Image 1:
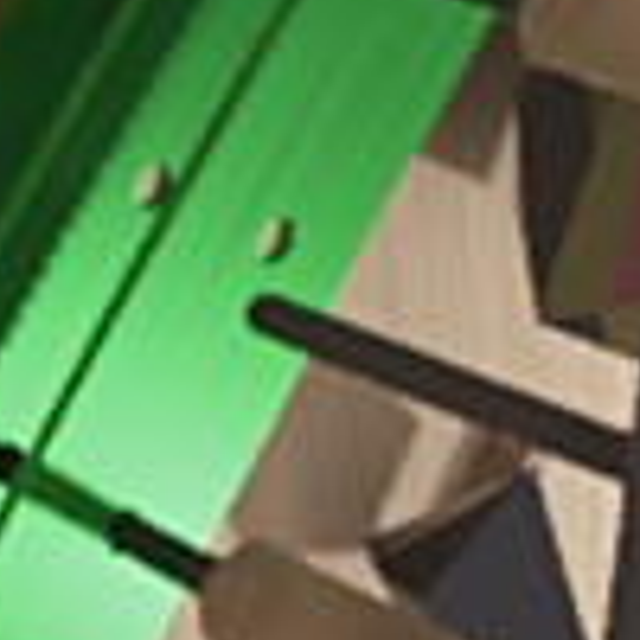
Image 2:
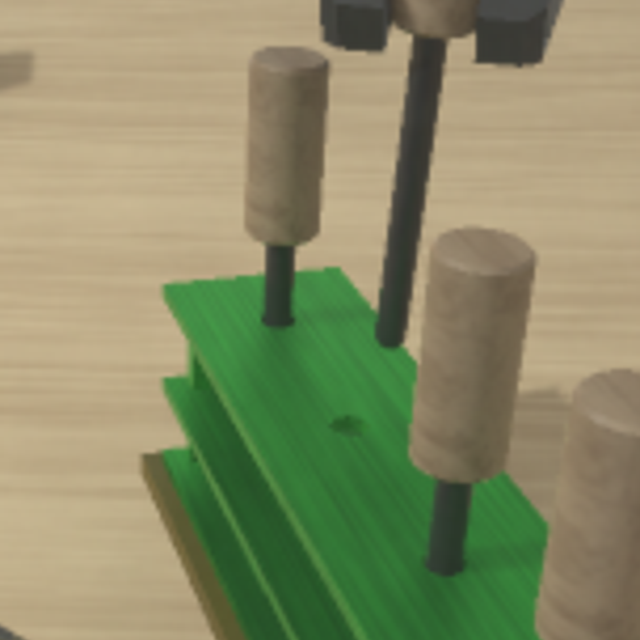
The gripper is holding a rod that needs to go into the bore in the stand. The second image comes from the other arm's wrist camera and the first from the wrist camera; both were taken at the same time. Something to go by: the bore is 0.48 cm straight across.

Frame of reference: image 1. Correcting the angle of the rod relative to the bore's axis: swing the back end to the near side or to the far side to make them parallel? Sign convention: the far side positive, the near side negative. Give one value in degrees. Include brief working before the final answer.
If it were straight, the rod would be seen about 55° from end-on
It's seen about 53° from end-on
Its back end leans 55 - 53 = 2° to the near side, so its tip points to the far side
Final answer: 2
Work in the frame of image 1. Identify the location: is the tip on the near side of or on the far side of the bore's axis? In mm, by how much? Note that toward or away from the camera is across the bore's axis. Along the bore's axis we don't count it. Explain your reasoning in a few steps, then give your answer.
Image 1: tip at x=249, y=307, bore at x=277, y=241
Image 2: tip at x=388, y=347, bore at x=350, y=426
Let g be the gap along the axis, d the offset away from image 1's camera, and s the offset downward in image 1
s ≈ 6.2 mm
In image 1 it looks -0.1 mm out along the axis: 0.82 g + 0.58 d - 0.01 s = -0.1
In image 2 it looks 10.4 mm out along the axis: 0.86 g - 0.27 d + 0.44 s = 10.4
Solving: g = 6.2 mm, d = -8.8 mm
Final answer: near side, 8.8 mm
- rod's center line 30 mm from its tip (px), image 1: x=538, y=424
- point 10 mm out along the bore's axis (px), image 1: x=363, y=278
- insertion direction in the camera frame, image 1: [-0.87, -0.32, 0.38]
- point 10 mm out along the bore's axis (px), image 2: x=356, y=355
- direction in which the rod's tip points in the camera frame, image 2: [-0.10, 0.84, 0.53]
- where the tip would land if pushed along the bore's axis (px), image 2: x=384, y=389
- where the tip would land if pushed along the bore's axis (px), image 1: x=196, y=283
